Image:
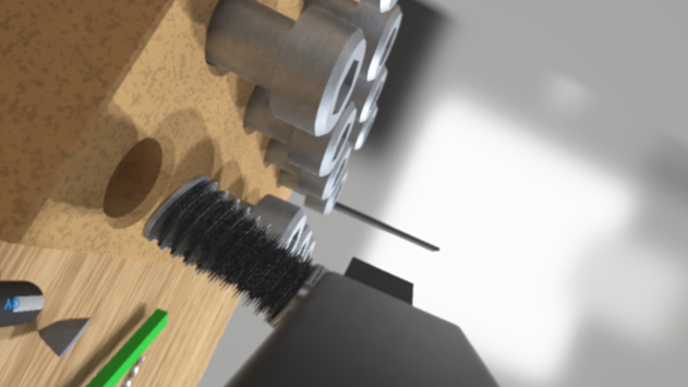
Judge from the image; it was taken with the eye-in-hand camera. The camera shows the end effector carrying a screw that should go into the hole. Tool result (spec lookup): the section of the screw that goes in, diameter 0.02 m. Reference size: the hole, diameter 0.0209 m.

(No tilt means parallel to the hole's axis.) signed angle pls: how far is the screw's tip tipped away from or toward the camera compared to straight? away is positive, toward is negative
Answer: -8°
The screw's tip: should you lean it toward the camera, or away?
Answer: away
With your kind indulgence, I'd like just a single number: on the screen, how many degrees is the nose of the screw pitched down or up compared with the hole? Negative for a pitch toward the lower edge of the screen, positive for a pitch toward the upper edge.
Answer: +15°
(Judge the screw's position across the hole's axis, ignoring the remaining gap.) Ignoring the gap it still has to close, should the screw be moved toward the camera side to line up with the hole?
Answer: No
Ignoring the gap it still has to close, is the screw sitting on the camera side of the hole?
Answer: Yes
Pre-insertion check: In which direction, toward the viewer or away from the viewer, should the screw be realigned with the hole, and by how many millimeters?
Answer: Away from the viewer, 4 mm
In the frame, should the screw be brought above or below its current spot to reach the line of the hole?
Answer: Above
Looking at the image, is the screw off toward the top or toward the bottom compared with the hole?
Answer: It's off toward the bottom of the image.
